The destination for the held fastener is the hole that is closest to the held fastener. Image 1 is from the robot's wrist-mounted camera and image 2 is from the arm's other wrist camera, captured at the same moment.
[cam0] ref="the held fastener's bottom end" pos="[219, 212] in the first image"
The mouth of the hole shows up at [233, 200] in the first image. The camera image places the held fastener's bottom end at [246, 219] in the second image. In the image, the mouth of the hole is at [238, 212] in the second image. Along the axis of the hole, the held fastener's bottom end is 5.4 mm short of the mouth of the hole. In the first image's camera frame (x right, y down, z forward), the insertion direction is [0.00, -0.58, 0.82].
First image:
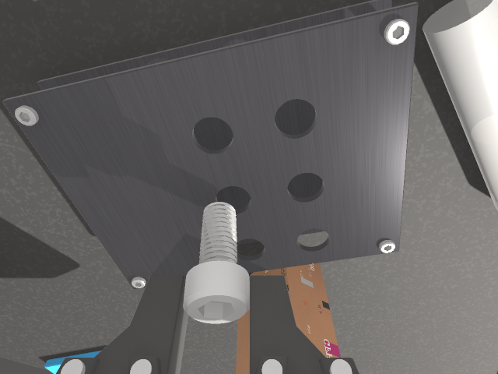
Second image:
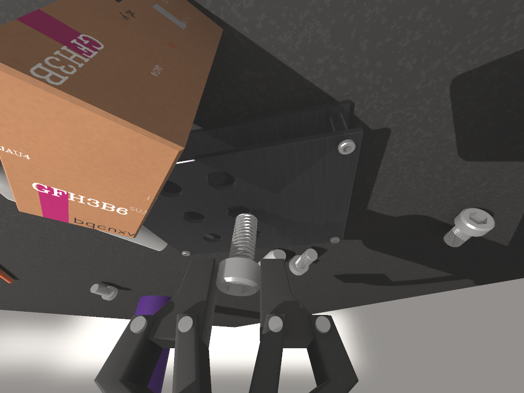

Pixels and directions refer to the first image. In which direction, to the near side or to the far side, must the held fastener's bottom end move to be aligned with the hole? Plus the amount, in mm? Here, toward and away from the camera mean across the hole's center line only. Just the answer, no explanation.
2 mm to the near side
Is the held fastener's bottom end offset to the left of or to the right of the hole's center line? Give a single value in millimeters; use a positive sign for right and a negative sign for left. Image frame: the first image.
-5
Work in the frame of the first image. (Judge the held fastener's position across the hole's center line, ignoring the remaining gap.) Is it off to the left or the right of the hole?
left
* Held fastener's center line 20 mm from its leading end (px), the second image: [242, 253]
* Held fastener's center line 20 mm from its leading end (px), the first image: [218, 259]
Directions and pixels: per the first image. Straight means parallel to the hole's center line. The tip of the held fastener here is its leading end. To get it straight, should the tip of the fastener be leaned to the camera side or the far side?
Lean it 6° to the far side.
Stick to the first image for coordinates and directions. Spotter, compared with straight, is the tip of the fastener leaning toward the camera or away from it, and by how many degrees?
Toward the camera, 6°
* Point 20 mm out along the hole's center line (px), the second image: [236, 246]
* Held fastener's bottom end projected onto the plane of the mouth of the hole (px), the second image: [247, 211]
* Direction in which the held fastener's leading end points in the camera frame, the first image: [-0.06, -0.67, 0.74]
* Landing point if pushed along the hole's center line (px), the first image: [220, 203]
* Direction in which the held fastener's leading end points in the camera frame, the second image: [0.06, -0.72, 0.69]
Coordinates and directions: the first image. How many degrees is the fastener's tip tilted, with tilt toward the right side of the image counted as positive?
-4°
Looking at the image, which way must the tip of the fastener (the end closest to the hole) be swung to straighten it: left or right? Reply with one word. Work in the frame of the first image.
right
